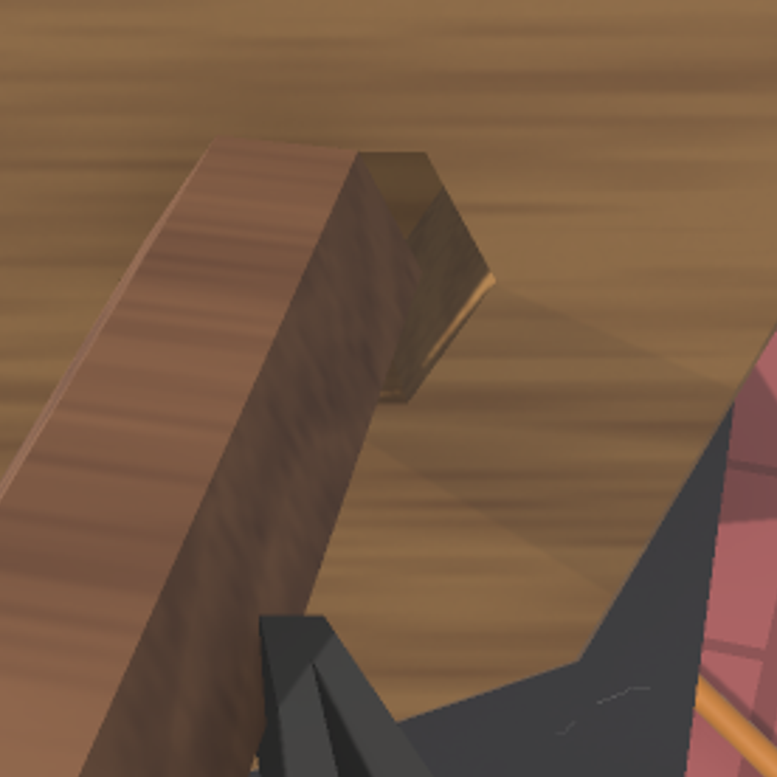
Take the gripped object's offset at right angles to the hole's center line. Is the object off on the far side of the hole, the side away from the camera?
No
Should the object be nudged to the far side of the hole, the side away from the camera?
Yes
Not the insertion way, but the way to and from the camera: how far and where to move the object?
4.6 mm farther from the camera
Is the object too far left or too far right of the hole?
left
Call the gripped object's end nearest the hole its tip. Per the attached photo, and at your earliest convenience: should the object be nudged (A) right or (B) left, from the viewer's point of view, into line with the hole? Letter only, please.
A
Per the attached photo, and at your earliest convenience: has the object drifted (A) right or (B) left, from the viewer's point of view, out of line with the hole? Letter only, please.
B
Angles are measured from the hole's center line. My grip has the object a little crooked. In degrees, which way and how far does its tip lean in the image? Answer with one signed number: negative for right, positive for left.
-16°
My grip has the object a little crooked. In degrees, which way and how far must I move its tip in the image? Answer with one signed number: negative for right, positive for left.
16°
